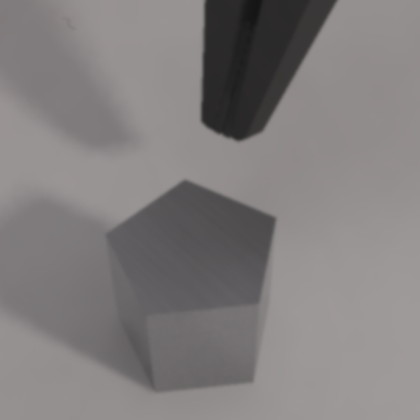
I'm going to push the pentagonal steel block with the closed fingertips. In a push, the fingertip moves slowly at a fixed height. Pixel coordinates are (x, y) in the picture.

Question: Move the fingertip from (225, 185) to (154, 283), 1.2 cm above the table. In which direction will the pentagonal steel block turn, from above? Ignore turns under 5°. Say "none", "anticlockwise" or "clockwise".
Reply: anticlockwise

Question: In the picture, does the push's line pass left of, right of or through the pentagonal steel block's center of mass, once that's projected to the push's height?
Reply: Left of it

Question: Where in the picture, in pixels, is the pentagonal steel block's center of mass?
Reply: (195, 291)

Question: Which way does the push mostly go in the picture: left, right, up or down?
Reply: down
